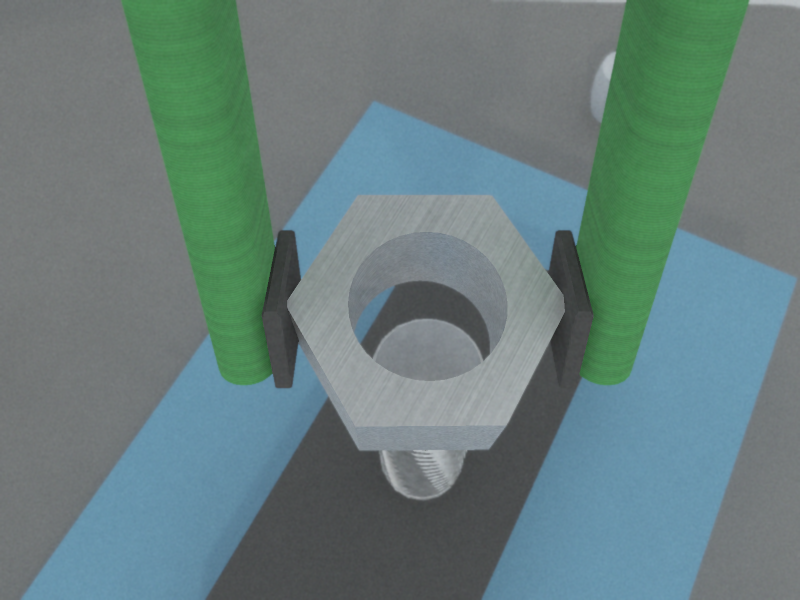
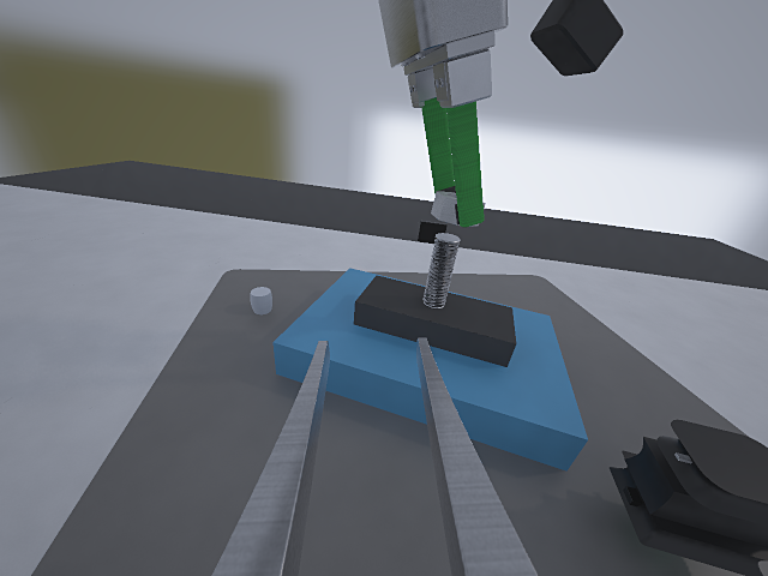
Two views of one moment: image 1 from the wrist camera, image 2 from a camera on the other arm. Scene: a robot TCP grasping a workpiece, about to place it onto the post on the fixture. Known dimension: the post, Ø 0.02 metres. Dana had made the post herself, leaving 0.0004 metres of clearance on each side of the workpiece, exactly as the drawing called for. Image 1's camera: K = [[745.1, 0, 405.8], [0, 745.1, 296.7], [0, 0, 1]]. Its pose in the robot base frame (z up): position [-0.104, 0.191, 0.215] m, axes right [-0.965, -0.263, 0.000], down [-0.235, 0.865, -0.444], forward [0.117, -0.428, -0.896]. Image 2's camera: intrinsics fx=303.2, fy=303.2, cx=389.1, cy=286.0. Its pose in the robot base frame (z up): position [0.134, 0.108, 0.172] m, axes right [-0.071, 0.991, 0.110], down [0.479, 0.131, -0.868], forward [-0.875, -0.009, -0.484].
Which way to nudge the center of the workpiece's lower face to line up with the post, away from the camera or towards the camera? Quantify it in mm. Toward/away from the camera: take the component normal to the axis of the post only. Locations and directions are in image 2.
Away, 0.6 mm

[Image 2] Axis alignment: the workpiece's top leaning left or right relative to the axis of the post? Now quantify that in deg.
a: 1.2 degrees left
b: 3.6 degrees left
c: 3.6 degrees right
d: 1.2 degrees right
c

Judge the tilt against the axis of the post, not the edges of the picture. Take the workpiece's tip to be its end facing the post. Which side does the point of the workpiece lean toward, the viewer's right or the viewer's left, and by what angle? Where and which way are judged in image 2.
The viewer's left, 3.6°

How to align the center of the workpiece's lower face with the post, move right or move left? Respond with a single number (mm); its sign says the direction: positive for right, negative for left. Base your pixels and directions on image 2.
-1.9

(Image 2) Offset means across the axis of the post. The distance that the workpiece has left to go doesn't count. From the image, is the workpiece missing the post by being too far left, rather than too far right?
No

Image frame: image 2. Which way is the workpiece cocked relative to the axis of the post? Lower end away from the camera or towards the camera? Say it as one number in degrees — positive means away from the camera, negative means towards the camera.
-3.5

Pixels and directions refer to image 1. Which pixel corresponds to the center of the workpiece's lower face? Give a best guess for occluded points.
[421, 343]

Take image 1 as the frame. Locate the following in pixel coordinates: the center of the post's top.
[428, 369]

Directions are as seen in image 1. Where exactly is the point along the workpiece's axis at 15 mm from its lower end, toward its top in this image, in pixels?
[427, 308]

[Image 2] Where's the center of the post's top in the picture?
[447, 237]

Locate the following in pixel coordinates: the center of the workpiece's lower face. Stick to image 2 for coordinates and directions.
[454, 219]

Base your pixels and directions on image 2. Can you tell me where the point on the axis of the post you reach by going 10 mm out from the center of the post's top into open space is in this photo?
[450, 224]

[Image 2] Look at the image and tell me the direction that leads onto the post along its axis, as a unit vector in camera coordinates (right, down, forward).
[-0.11, 0.87, 0.48]

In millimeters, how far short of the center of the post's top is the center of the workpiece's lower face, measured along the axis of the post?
14.4 mm

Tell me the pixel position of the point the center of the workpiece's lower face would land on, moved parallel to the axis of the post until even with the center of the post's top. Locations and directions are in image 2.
[450, 237]

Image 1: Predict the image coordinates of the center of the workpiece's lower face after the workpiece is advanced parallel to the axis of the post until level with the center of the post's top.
[420, 377]

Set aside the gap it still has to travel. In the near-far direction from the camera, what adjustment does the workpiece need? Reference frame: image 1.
Move it farther from the camera.

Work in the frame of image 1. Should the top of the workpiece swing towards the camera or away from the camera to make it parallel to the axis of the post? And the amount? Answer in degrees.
Away, 4.7 degrees
